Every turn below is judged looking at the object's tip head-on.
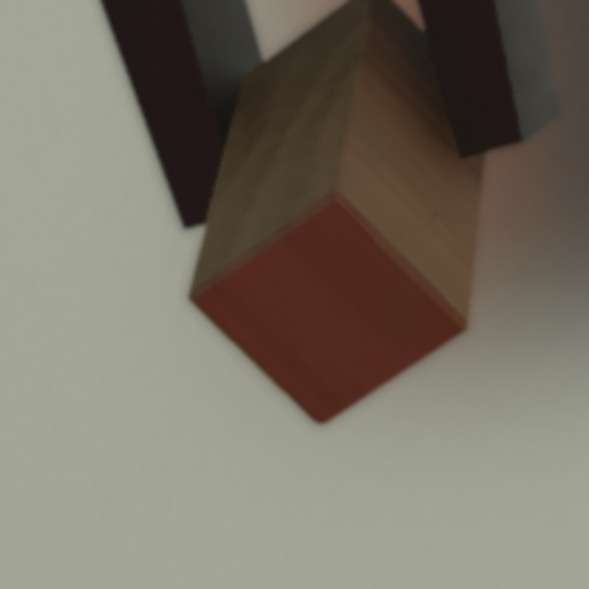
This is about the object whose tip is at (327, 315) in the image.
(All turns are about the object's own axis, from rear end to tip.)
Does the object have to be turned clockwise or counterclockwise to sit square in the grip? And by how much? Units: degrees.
21° clockwise
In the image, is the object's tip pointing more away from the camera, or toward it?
Toward
